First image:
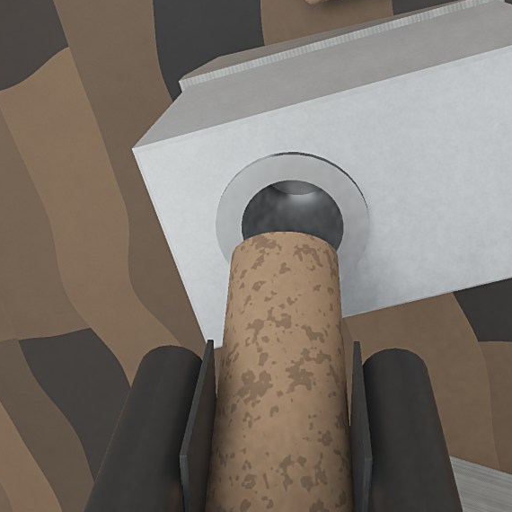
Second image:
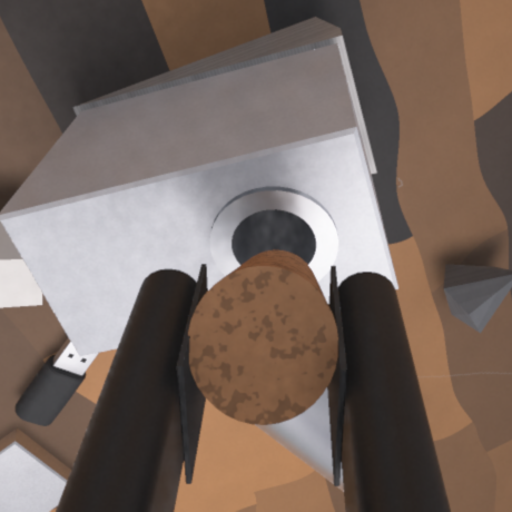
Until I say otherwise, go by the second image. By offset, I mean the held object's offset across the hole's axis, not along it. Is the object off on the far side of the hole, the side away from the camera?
Yes
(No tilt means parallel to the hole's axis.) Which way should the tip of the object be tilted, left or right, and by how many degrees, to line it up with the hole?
Left, 2 degrees
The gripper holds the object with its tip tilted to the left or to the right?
The tip is tilted to the right.
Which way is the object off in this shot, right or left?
It's off to the right.
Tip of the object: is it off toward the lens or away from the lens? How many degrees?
Away from the lens, 34°
